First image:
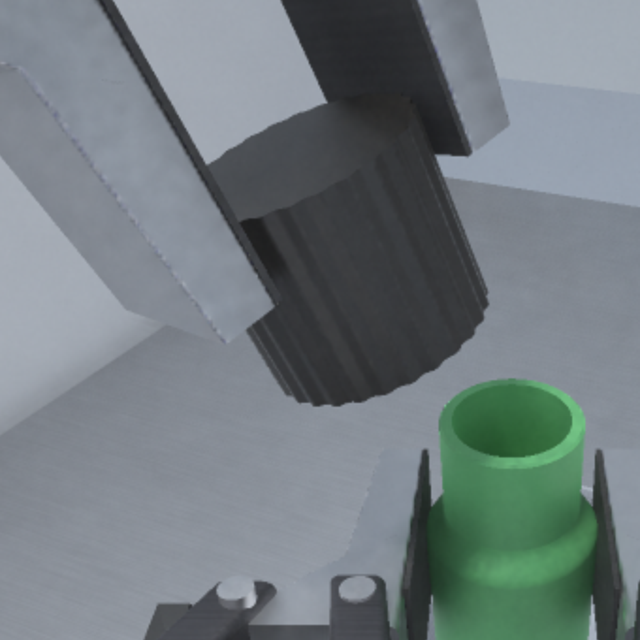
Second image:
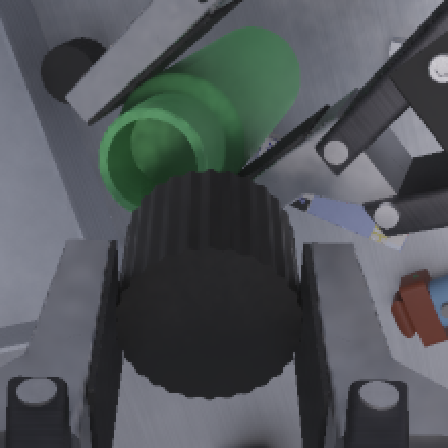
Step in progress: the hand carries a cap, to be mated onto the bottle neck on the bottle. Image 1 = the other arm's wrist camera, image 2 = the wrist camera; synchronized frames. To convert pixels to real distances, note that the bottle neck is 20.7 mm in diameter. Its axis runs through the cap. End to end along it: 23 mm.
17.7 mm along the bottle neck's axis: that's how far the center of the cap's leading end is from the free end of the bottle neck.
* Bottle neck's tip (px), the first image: x=511, y=419
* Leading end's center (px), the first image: x=381, y=332
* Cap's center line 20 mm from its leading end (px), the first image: x=305, y=180
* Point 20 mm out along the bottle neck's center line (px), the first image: x=511, y=290
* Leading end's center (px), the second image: x=210, y=244
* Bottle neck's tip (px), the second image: x=151, y=164
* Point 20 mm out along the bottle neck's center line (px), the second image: x=118, y=194
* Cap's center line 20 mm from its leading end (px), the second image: x=209, y=316
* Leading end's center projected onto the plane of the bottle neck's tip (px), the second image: x=231, y=213
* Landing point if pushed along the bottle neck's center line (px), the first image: x=394, y=446
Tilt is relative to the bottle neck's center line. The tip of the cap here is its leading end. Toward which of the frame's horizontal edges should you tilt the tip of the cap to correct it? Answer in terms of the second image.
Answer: Toward the bottom edge
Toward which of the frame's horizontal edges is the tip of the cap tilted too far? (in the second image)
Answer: Toward the top edge
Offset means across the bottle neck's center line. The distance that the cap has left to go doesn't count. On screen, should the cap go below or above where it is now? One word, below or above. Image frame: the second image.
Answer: above
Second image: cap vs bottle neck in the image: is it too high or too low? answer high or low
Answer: low
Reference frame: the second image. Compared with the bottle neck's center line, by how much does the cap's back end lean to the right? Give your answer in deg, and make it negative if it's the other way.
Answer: 12
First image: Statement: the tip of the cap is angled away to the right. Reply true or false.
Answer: true
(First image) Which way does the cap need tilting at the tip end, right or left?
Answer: Left
